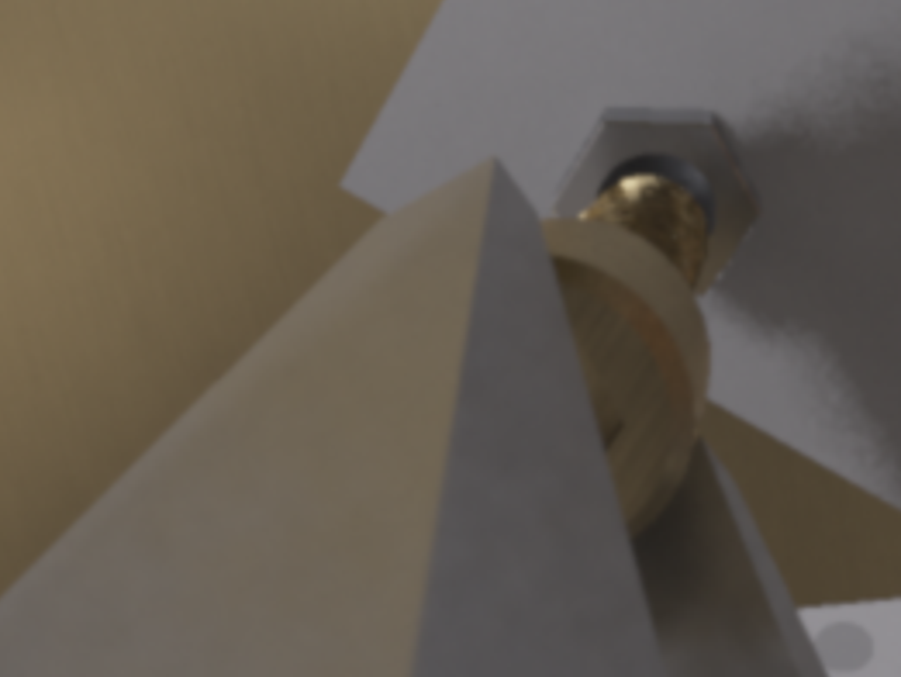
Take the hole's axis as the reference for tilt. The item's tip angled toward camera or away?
away
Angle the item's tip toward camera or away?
toward
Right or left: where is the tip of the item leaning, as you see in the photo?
right
